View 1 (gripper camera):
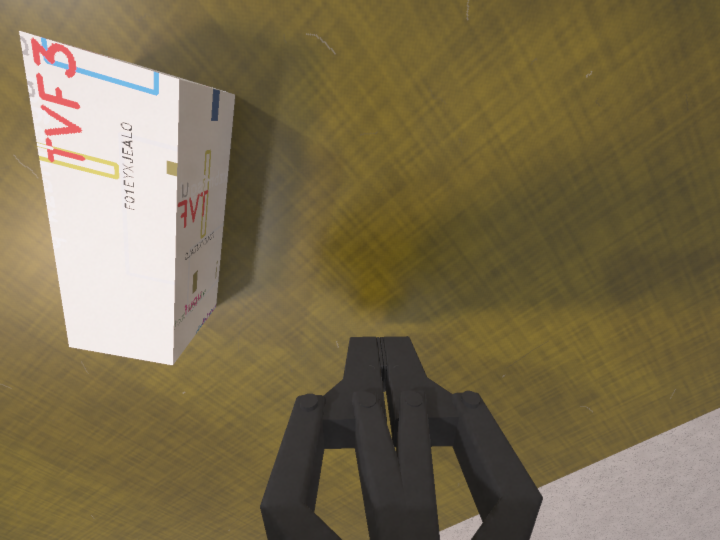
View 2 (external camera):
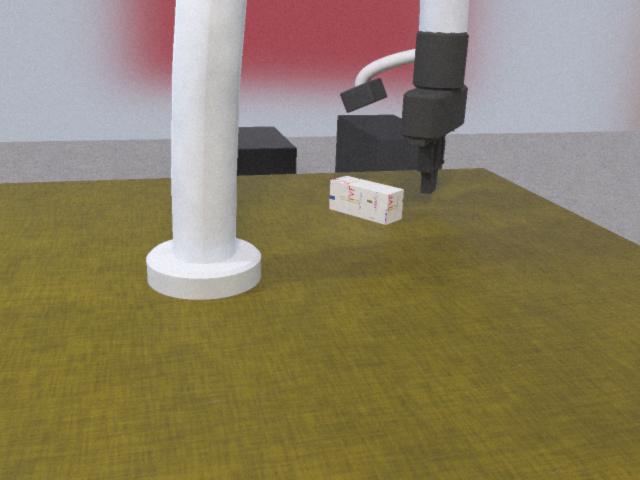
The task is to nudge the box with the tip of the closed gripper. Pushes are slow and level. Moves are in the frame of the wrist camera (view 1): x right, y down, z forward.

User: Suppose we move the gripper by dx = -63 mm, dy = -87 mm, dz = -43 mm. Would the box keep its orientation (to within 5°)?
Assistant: No

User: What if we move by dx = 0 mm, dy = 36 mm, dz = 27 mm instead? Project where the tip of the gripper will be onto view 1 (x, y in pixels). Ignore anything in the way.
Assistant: (375, 414)

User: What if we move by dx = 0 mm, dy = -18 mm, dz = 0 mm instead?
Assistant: (379, 298)
